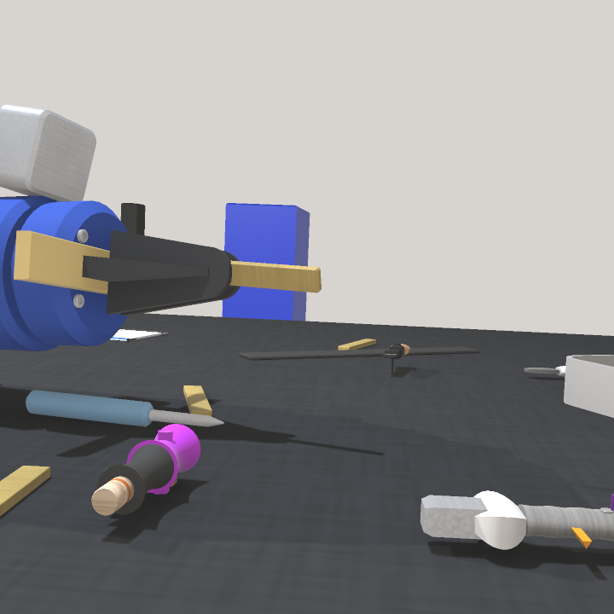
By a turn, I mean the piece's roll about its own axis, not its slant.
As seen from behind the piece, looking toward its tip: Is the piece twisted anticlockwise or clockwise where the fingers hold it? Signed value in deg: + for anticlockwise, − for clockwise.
-25
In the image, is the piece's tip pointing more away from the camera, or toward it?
toward
